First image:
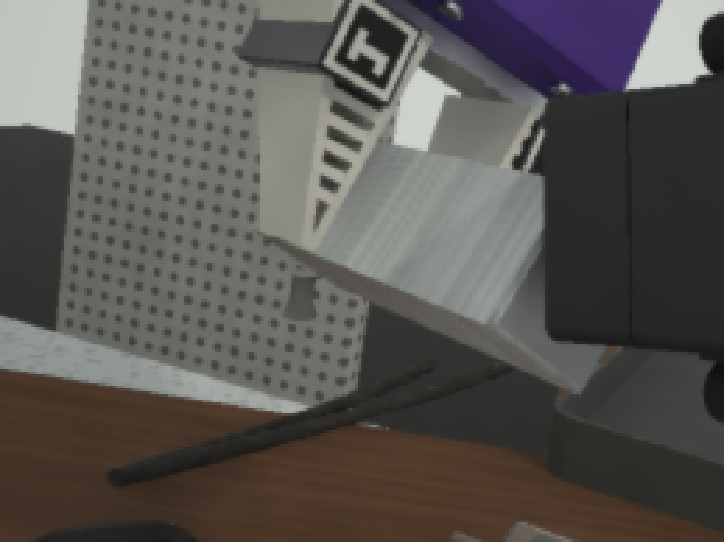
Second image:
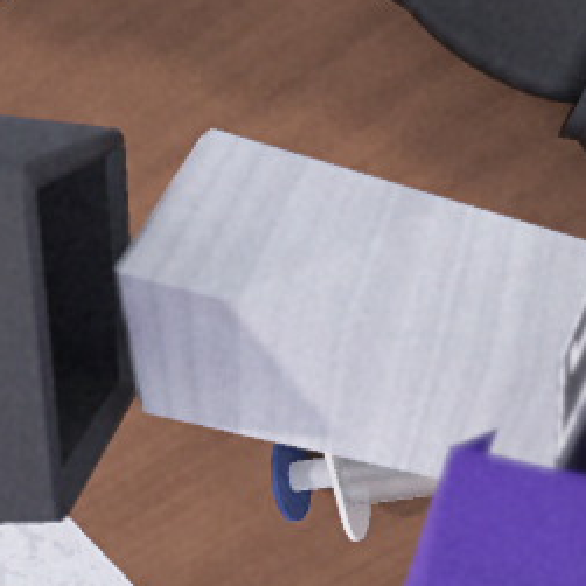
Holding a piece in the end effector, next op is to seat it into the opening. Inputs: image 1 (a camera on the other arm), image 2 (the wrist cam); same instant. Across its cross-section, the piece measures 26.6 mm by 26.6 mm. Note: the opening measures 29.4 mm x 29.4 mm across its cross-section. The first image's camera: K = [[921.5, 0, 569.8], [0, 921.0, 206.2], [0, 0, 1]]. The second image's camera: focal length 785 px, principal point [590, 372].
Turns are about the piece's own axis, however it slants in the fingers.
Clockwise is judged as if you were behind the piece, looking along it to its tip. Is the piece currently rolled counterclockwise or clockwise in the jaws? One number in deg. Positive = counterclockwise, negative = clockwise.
11

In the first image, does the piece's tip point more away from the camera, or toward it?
Toward
